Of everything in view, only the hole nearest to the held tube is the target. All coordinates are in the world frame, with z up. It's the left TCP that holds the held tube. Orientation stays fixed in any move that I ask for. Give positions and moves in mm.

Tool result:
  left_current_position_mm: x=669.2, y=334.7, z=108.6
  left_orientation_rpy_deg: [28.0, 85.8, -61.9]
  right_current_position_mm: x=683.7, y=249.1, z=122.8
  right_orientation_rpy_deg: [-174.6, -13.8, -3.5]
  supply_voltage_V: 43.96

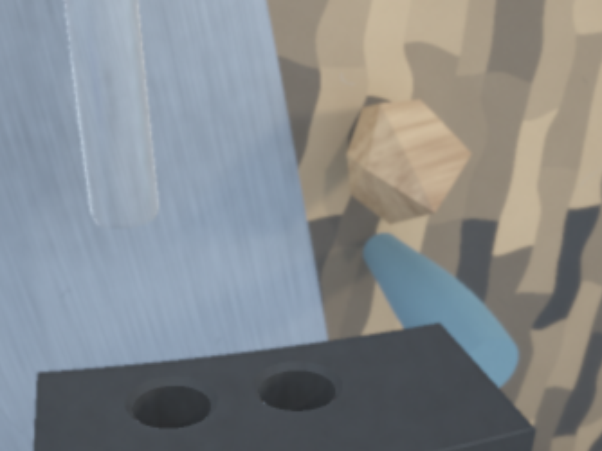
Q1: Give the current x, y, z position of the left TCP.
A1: x=669.2, y=334.7, z=108.6
